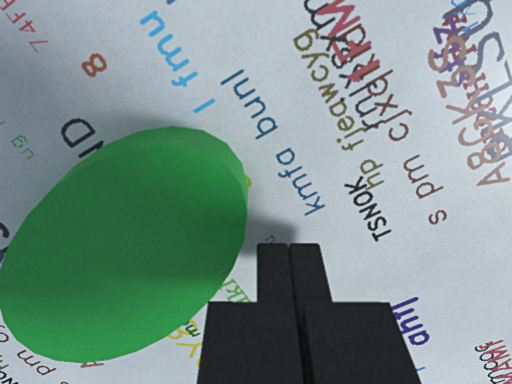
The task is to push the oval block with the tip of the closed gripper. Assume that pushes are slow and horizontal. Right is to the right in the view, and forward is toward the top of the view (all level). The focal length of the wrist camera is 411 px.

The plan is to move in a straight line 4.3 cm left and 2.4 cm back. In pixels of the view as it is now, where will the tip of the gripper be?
[154, 314]

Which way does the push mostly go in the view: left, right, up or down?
left

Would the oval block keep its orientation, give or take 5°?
No

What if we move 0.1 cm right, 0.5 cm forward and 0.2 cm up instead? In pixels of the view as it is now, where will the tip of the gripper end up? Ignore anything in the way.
[293, 247]
